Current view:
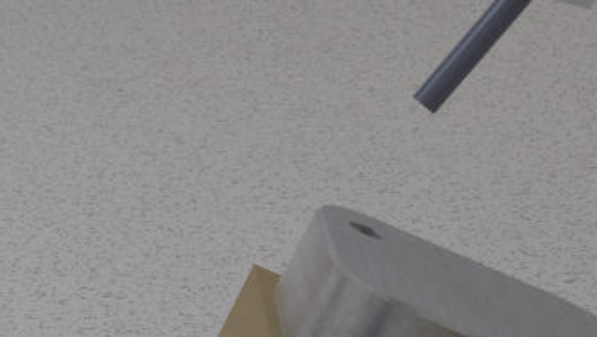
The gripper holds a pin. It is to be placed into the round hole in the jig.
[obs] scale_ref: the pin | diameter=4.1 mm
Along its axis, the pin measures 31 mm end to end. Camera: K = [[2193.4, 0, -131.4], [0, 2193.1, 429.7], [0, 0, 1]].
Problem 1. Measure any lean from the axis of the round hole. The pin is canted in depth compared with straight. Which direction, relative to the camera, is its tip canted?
Toward the camera
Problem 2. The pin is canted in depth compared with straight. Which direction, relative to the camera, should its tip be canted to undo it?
Away from the camera
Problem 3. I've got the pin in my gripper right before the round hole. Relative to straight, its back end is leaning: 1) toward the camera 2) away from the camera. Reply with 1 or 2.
2
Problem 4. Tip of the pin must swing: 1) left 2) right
2
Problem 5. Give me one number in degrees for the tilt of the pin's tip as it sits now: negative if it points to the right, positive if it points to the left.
+14°
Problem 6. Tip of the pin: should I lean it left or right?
Right.
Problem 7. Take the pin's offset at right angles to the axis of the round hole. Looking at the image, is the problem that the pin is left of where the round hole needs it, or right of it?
It's left of it.
